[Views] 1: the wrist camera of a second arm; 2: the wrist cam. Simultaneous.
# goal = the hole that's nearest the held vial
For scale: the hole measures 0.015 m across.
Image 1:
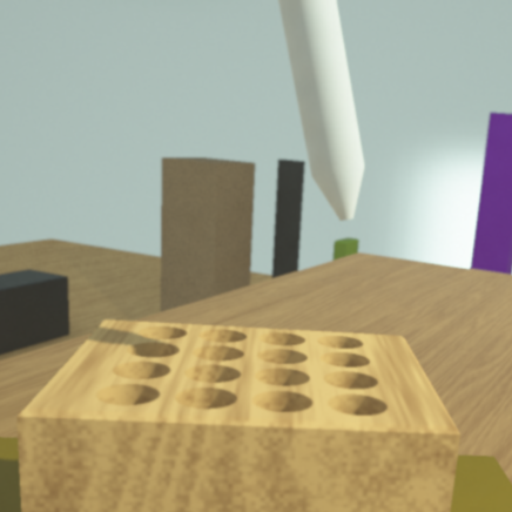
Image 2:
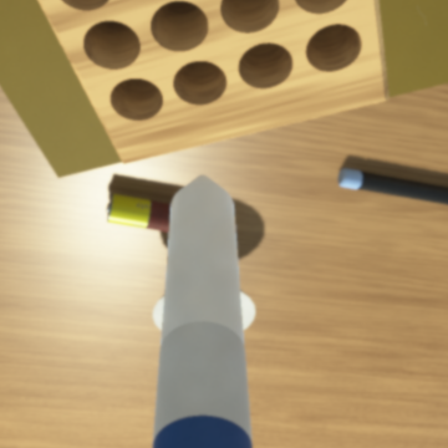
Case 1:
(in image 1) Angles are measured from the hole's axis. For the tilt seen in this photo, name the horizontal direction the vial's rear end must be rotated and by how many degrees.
Right, 15°
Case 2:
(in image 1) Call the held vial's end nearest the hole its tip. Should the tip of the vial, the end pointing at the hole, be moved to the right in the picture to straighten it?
No
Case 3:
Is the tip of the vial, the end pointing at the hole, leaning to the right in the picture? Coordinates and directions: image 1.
Yes
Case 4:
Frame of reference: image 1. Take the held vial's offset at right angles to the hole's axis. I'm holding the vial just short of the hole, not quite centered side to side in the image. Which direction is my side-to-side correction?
Rightward.
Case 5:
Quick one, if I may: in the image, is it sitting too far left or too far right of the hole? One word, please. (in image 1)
left
